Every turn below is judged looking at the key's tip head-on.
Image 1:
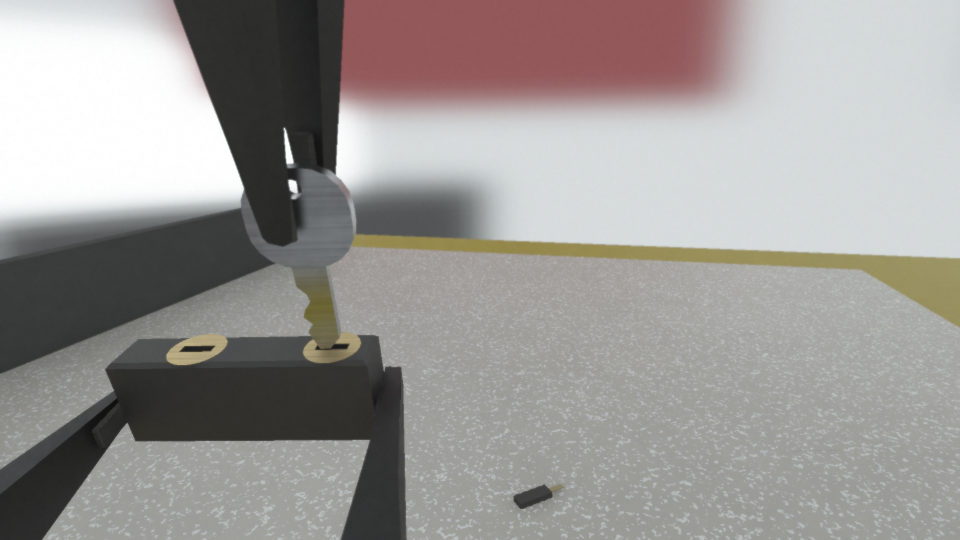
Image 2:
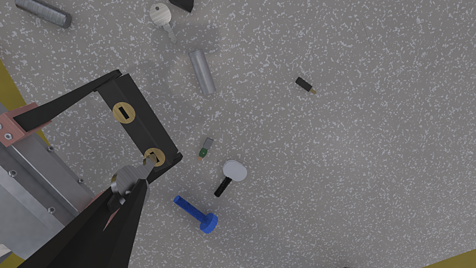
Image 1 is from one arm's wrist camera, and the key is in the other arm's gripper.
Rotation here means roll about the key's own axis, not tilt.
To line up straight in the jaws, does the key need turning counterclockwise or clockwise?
Counterclockwise
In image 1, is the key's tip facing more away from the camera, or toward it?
Away
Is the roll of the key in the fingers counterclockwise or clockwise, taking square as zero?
Clockwise
